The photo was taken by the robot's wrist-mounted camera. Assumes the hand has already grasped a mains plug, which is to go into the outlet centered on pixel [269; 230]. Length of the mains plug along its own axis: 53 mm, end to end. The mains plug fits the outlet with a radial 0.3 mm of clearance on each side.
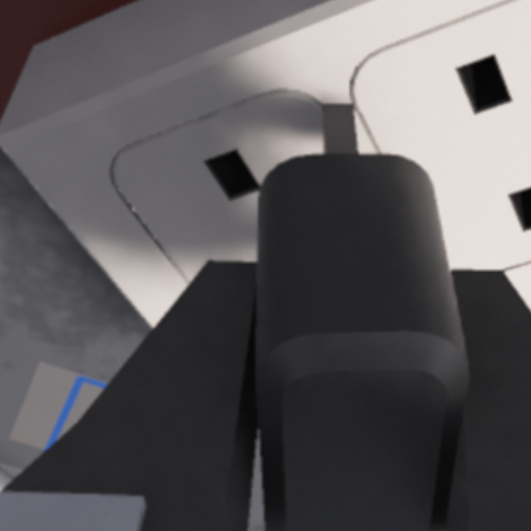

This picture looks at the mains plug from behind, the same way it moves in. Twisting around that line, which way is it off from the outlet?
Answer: Clockwise.
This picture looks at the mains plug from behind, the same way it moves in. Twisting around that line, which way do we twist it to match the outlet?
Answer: Counterclockwise.
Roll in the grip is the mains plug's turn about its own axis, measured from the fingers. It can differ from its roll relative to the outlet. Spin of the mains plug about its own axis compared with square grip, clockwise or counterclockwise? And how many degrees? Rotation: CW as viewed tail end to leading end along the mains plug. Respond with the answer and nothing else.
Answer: 0 deg
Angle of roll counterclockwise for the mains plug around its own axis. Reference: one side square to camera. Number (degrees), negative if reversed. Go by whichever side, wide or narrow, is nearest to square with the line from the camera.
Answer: -5
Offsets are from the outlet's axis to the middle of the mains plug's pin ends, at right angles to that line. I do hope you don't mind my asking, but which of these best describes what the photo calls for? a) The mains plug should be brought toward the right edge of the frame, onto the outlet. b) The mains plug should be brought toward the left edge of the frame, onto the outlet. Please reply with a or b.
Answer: b
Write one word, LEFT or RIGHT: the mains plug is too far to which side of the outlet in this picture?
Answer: RIGHT
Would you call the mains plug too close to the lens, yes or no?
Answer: Yes
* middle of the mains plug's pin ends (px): (336, 190)
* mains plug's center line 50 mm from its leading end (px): (358, 464)
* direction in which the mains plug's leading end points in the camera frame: [-0.06, -0.72, 0.70]
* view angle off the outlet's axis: 41 deg
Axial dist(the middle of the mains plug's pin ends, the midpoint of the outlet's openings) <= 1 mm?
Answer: yes
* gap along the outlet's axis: 0.8 mm
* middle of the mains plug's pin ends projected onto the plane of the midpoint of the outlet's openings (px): (336, 186)
